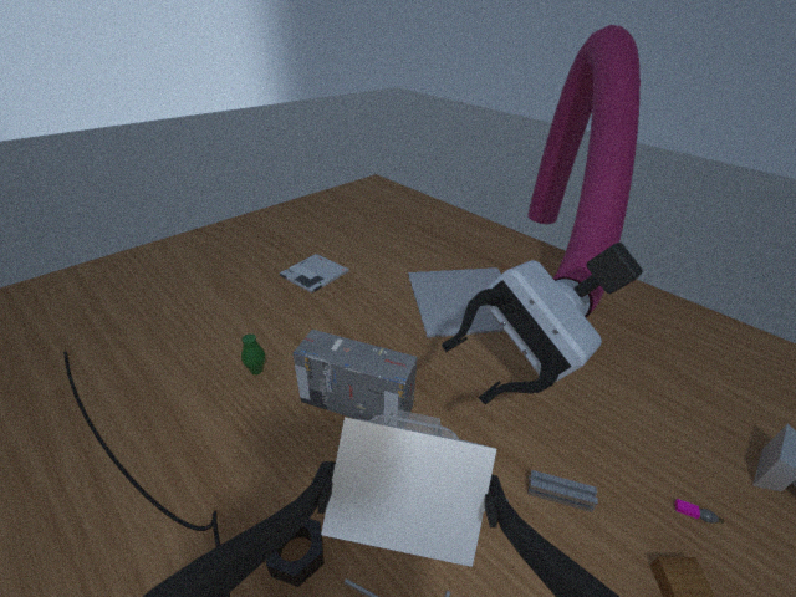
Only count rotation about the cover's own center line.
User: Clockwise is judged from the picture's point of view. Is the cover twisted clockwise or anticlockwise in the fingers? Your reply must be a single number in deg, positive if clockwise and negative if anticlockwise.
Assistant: 7

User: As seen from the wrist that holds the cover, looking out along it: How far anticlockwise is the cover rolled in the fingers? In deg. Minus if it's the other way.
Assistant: -7

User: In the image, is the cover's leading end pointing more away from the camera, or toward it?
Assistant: Away
